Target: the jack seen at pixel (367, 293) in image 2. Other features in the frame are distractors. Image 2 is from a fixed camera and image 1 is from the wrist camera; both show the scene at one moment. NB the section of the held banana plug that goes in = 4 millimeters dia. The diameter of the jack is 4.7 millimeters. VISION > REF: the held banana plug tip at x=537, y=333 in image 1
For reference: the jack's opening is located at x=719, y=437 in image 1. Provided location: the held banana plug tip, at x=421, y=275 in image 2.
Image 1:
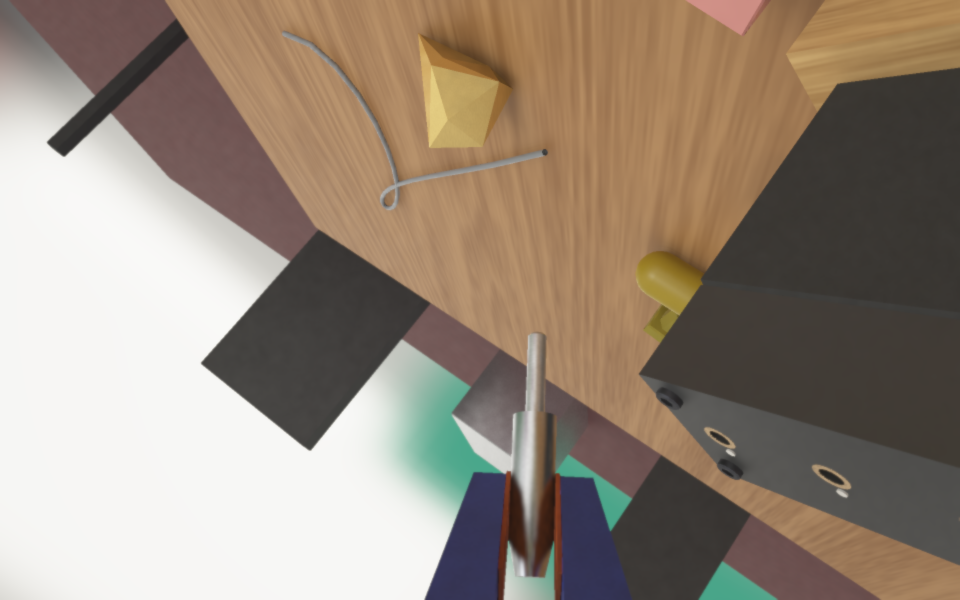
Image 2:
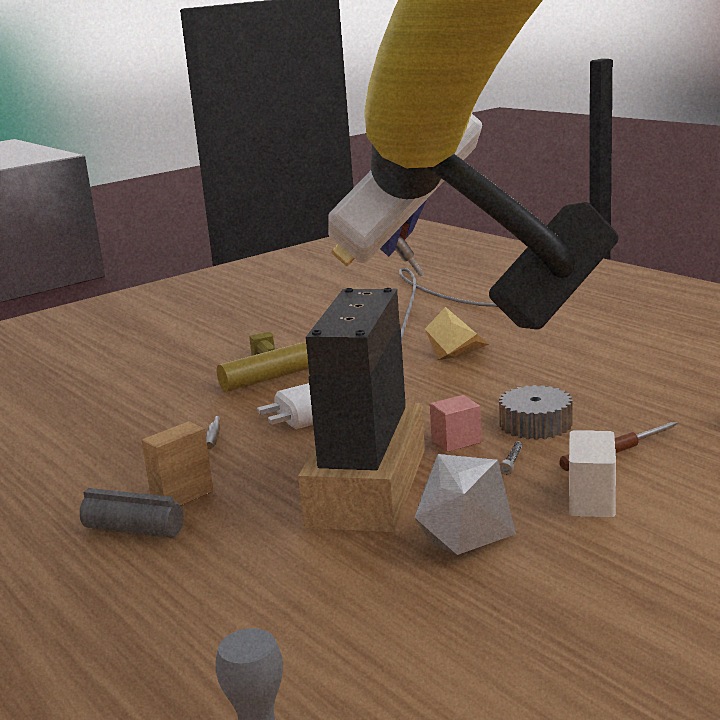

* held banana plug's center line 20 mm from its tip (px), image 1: x=534, y=425
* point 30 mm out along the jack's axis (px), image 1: x=639, y=561
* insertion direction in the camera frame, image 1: [0.60, -0.76, 0.26]
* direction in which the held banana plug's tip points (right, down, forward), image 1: [0.06, -0.93, 0.36]
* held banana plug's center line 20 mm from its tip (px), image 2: x=406, y=254
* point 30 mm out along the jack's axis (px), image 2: x=363, y=249
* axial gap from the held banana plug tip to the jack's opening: 4.0 mm
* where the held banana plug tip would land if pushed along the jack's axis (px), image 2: x=422, y=280
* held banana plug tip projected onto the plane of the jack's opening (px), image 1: x=548, y=319
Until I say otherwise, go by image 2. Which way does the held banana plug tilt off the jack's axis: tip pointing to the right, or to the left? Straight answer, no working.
right
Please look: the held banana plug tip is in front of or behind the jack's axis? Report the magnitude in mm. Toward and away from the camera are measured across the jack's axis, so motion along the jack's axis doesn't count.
21.1 mm behind
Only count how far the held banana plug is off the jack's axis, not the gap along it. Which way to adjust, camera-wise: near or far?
Near.
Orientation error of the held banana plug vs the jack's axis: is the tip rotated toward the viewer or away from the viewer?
away
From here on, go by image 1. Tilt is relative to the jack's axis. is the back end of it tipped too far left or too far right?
right
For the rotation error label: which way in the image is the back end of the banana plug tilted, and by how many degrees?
Right, 34°
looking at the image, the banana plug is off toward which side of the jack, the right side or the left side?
the left side
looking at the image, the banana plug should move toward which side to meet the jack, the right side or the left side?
the right side
